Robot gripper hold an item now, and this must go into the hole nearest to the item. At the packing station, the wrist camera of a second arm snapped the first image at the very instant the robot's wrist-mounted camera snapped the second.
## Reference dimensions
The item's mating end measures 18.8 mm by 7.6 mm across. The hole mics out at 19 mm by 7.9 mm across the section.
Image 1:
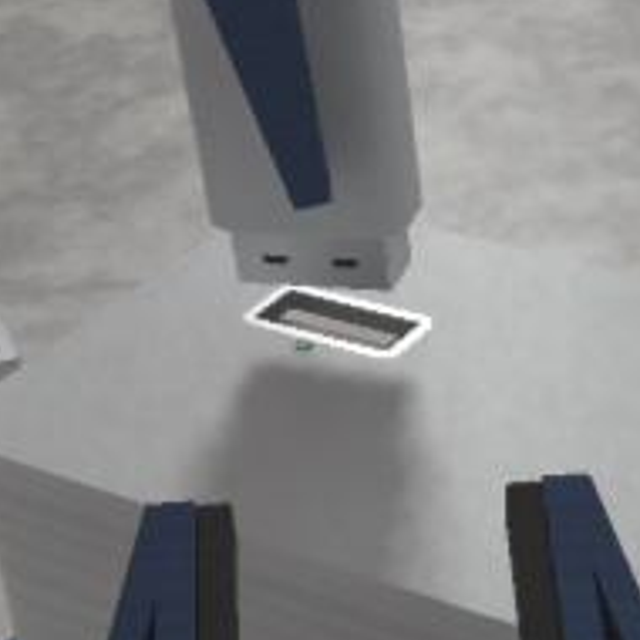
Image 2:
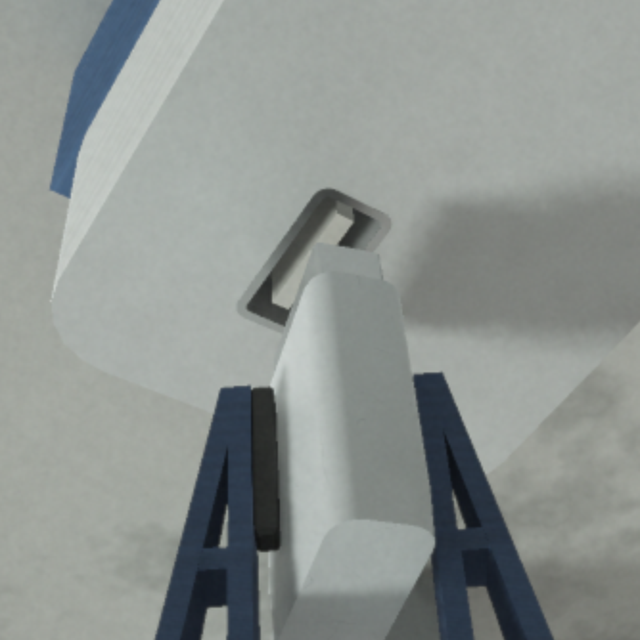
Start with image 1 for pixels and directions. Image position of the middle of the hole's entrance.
[337, 320]
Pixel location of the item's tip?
[325, 271]
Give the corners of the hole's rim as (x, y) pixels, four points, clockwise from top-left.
[251, 317], [290, 288], [424, 322], [387, 353]
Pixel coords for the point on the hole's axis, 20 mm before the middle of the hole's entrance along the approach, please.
[320, 162]
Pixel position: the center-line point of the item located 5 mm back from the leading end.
[319, 232]
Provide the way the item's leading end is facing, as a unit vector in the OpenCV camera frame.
[0.10, 0.82, 0.56]
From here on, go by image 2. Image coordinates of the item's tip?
[324, 308]
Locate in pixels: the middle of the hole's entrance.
[312, 267]
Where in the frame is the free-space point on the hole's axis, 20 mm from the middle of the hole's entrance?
[319, 382]
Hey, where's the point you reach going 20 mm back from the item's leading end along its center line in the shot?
[336, 438]
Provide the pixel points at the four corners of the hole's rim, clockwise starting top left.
[325, 194], [384, 223], [300, 333], [243, 309]
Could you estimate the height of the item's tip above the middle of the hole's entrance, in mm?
7.0
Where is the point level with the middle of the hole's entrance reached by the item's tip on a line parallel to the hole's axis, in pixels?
[322, 271]
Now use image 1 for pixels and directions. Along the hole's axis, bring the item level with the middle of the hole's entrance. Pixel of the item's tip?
[331, 325]
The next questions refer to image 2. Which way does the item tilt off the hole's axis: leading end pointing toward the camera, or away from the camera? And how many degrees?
2° toward
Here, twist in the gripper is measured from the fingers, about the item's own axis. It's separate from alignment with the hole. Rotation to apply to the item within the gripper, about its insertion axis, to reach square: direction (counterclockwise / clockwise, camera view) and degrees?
counterclockwise, 19°
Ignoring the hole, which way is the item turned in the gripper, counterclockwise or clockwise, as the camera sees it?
It's turned clockwise in the gripper.
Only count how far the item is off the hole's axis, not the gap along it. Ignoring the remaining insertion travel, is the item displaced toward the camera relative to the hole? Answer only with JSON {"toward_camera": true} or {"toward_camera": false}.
{"toward_camera": false}
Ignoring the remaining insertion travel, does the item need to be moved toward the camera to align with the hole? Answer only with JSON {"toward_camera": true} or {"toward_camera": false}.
{"toward_camera": true}
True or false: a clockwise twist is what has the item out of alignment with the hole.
False
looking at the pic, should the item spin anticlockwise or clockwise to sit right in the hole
clockwise
